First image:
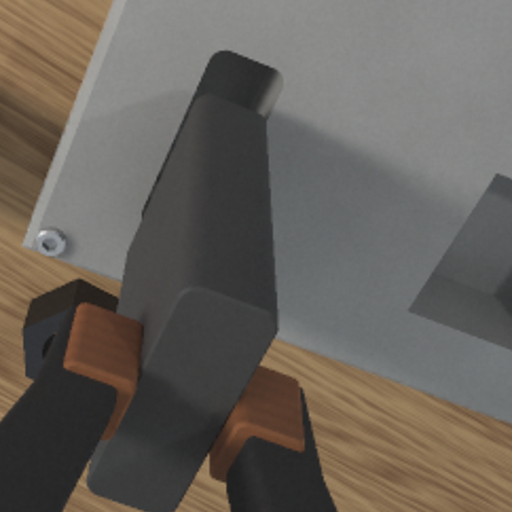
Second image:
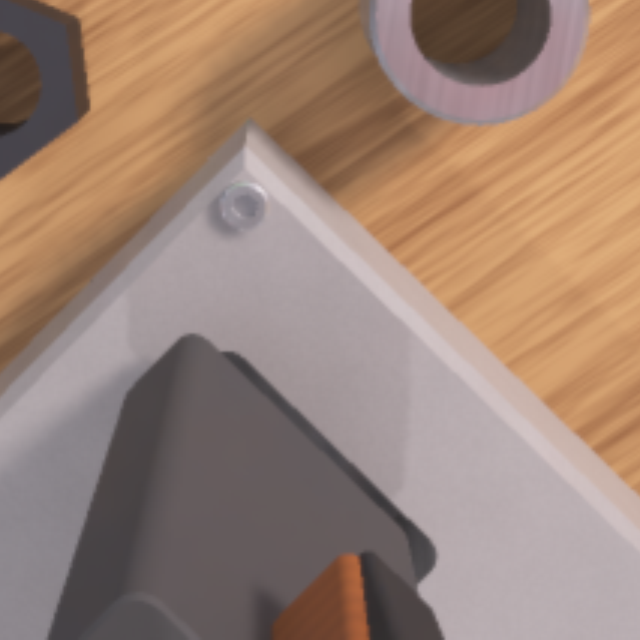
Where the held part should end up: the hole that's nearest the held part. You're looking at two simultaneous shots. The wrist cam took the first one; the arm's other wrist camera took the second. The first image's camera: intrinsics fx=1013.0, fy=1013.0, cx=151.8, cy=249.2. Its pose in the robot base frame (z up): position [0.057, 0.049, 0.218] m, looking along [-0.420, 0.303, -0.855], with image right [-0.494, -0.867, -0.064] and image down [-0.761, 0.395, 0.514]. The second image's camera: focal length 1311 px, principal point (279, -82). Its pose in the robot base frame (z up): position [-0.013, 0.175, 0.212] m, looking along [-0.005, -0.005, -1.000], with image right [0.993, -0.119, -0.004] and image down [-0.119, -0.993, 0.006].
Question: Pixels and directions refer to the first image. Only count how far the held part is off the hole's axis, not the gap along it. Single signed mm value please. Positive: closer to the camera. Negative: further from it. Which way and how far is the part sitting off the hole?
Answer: -6.0
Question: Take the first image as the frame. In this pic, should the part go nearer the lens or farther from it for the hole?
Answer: Nearer
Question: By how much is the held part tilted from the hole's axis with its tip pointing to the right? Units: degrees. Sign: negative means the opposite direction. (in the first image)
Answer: 0
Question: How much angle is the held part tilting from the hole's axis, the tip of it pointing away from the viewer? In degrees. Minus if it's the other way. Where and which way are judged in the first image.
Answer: 0
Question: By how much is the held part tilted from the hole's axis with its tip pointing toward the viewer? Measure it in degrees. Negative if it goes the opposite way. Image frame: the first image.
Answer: 0
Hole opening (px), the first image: (209, 152)
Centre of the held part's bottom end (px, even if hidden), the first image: (193, 192)
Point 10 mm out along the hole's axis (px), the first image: (209, 173)
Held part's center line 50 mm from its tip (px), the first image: (182, 336)
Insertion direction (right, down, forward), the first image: [0.06, -0.51, 0.86]
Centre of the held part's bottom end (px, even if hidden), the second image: (265, 472)
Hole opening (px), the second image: (297, 488)
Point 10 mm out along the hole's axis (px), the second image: (298, 521)
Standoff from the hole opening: 6.7 mm
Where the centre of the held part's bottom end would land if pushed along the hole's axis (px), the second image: (266, 452)
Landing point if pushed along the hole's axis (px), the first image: (194, 177)
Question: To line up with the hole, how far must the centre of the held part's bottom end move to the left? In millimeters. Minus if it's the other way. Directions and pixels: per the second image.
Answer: -4.4
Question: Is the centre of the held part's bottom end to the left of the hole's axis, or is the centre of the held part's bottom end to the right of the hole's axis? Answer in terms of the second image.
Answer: Left
